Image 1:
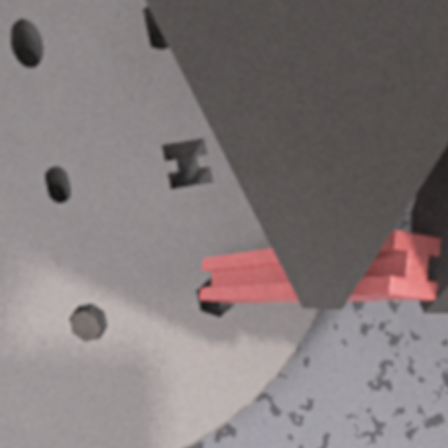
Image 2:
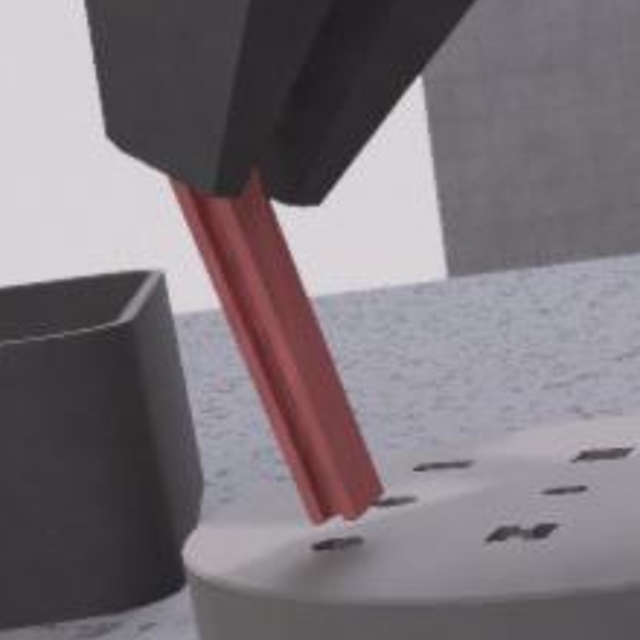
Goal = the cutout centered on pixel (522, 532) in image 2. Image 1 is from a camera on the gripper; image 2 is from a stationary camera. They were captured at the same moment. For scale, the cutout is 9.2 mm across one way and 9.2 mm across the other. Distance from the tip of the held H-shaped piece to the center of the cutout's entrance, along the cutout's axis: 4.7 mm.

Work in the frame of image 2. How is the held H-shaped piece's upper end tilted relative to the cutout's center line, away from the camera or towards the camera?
towards
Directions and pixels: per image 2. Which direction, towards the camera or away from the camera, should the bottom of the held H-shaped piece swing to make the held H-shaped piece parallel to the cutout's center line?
towards
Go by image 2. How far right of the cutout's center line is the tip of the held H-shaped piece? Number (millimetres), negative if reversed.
-23.8
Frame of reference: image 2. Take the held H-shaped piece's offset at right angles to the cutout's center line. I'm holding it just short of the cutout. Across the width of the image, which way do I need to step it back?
To the right.
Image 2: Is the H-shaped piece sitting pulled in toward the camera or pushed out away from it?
Pushed out away from the camera, 7.9 mm.
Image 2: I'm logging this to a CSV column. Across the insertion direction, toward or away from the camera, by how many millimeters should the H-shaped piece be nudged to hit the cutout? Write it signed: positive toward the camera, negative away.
7.9
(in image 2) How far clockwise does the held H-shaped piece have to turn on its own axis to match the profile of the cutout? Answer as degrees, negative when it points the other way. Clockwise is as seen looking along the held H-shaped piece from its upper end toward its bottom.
-15
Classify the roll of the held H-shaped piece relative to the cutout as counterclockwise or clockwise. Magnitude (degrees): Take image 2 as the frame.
clockwise, 15°
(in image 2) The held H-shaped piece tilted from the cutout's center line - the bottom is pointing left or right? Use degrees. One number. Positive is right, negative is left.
12
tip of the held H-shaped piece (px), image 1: x=218, y=281
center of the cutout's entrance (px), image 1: x=187, y=163
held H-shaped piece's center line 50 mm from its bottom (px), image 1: x=379, y=268
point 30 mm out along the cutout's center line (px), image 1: x=223, y=105
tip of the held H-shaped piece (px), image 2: x=349, y=510
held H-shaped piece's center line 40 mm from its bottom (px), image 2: x=235, y=229
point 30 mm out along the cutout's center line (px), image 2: x=495, y=306
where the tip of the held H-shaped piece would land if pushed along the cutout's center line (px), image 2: x=354, y=542
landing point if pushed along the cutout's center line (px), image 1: x=213, y=285
